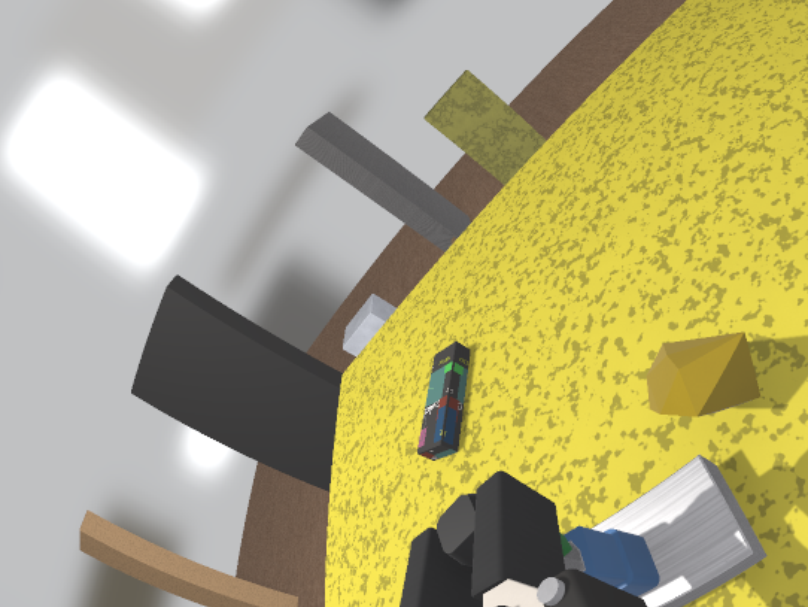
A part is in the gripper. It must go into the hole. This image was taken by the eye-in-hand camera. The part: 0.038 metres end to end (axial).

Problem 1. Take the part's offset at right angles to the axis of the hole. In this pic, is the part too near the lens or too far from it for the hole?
Too far
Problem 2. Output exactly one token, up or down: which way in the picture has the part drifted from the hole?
up
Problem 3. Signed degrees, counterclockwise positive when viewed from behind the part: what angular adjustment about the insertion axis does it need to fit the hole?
-15
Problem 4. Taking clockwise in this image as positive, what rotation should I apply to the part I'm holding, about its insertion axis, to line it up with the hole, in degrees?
+15°
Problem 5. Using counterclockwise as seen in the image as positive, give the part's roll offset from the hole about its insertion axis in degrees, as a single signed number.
15
